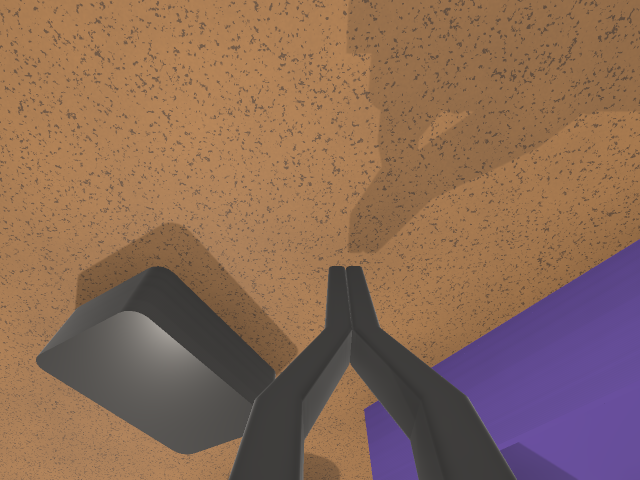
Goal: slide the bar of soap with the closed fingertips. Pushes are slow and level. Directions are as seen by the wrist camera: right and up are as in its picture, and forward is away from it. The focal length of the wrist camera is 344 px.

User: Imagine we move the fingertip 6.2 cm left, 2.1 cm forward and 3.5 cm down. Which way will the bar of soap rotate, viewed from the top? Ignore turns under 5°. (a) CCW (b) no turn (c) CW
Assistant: b
